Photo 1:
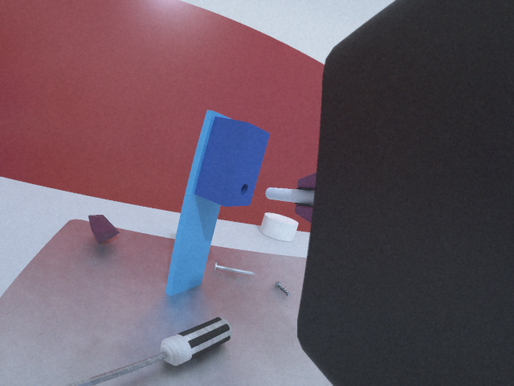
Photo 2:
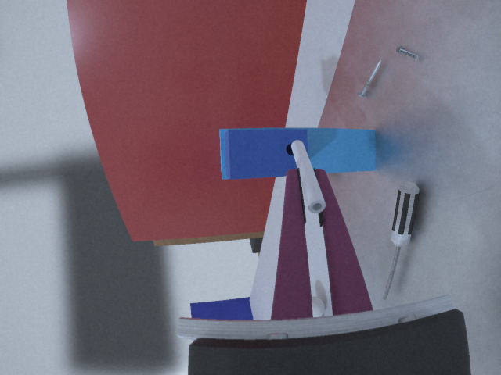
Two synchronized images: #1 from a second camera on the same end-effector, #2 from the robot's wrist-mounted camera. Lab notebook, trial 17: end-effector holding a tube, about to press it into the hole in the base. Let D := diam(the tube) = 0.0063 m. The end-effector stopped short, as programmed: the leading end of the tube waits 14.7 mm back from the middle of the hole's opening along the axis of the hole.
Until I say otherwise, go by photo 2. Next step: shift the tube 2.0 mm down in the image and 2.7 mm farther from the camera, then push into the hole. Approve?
No. Tilt the tube's rear end 27 degrees up in the image and 12 degrees farther from the camera, pivoting on its tip. Then make that move, and guide it straight in.
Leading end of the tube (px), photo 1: (270, 193)
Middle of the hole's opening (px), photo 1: (244, 189)
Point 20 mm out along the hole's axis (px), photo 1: (275, 201)
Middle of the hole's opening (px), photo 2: (292, 149)
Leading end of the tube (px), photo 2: (297, 145)
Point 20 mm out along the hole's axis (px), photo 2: (306, 149)
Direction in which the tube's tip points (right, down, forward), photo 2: [0.00, -0.58, 0.81]
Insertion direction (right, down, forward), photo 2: [-0.20, -0.15, 0.97]
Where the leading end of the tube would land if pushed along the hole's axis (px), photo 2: (287, 145)
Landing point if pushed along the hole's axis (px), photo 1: (247, 185)

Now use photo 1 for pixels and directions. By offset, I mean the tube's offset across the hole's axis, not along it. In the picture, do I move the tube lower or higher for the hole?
Move it lower in the picture.

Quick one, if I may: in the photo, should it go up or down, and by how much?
Down, 2.9 mm
